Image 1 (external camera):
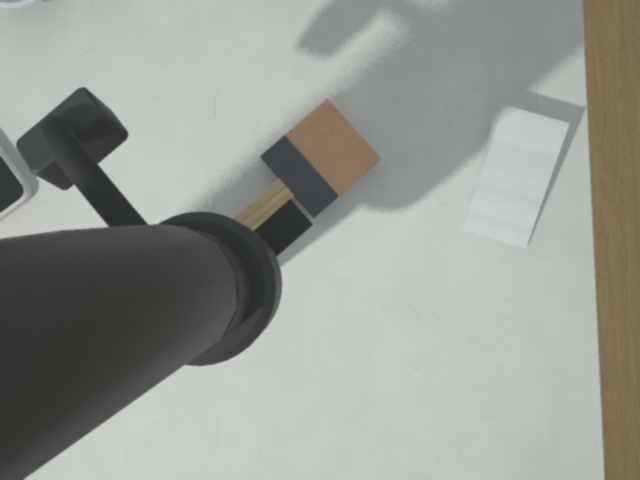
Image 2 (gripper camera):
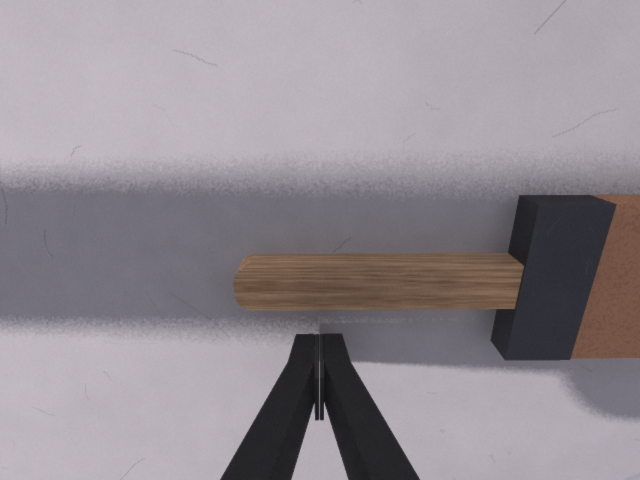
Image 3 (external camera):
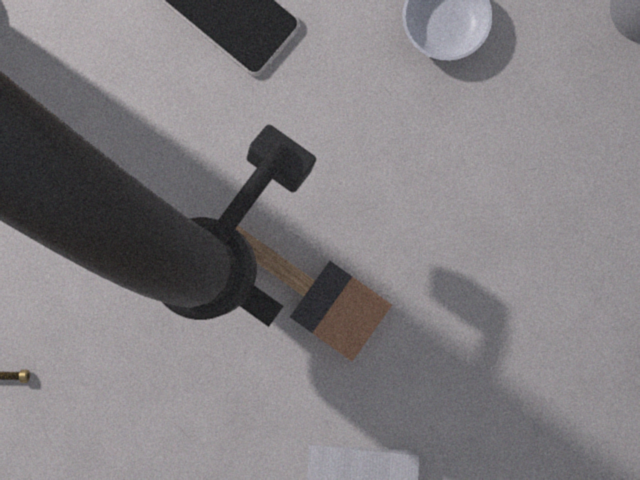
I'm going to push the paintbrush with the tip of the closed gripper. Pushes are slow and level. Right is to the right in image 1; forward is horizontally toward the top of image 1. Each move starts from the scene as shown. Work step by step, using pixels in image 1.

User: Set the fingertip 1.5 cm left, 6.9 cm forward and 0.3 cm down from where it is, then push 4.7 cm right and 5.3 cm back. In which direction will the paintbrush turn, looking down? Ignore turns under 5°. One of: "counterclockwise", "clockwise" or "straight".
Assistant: Center of mass: (292, 183)
Path: (226, 193) to (284, 260)
Looking along the push, its line passes 4.5 cm right of the center of mass.
Pushing on the right turns it counterclockwise.
Answer: counterclockwise

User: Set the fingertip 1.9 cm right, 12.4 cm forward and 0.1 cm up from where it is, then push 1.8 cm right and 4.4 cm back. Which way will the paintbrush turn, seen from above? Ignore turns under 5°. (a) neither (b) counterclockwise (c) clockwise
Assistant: Center of mass: (292, 183)
Path: (268, 125) to (291, 179)
The line of the push goes through the center of mass.
That leaves almost no lever to turn it.
Answer: a

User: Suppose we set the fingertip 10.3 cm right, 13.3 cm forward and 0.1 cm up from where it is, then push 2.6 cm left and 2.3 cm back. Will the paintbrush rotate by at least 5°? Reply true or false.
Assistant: Center of mass: (292, 183)
Path: (373, 113) to (341, 141)
Looking along the push, its line passes 0.1 cm left of the center of mass.
That leaves almost no lever to turn it.
Answer: false

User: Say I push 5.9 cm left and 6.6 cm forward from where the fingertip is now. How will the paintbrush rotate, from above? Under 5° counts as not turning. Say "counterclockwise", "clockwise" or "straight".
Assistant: Center of mass: (292, 183)
Path: (243, 279) to (170, 196)
Looking along the push, its line passes 8.0 cm left of the center of mass.
Pushing on the left turns it clockwise.
Answer: clockwise

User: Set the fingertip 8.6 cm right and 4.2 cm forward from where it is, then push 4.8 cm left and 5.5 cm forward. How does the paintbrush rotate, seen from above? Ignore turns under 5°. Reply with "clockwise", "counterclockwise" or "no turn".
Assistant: Center of mass: (292, 183)
Path: (352, 226) to (291, 157)
Looking along the push, its line passes 1.3 cm right of the center of mass.
Pushing on the right turns it counterclockwise.
Answer: counterclockwise

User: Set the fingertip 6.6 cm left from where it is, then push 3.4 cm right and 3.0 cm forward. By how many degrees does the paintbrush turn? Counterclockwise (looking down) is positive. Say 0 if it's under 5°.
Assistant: Center of mass: (292, 183)
Path: (160, 279) to (204, 241)
Looking along the push, its line passes 1.1 cm left of the center of mass.
The fingertip meets that side 45° from head-on, so it slides along it, and the force ends up near the center of mass.
Answer: 0

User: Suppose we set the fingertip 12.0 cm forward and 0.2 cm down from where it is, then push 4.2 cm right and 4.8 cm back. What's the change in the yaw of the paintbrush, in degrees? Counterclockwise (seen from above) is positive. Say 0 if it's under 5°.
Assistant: Center of mass: (292, 183)
Path: (245, 130) to (297, 189)
Looking along the push, its line passes 0.1 cm right of the center of mass.
That leaves almost no lever to turn it.
Answer: 0
